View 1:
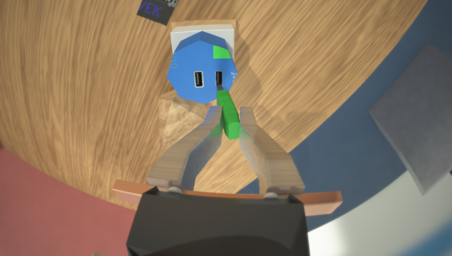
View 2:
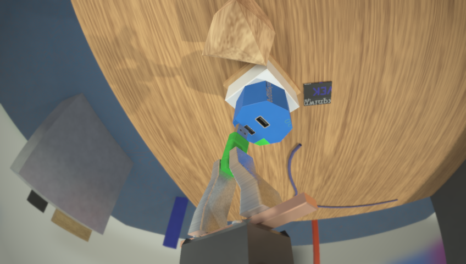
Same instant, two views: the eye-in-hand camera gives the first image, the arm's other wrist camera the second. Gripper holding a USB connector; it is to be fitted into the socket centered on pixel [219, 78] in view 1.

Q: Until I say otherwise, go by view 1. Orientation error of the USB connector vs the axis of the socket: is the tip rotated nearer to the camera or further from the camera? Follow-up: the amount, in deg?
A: Nearer, 1.5 degrees
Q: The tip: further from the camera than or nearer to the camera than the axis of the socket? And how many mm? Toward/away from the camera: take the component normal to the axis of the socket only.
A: Further, 9.0 mm
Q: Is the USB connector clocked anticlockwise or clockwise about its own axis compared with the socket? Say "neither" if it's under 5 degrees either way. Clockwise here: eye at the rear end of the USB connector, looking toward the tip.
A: neither
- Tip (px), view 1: [219, 91]
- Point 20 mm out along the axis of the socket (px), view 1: [220, 91]
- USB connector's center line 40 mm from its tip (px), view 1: [232, 125]
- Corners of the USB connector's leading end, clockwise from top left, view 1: [216, 85], [221, 84], [222, 97], [216, 98]
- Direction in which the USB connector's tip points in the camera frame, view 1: [-0.22, -0.67, 0.71]
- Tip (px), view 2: [242, 128]
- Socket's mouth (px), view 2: [249, 130]
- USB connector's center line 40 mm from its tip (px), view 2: [231, 167]
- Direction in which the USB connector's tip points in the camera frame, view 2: [0.23, -0.75, 0.62]
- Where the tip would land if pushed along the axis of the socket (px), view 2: [242, 124]
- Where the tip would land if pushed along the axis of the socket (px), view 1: [219, 88]
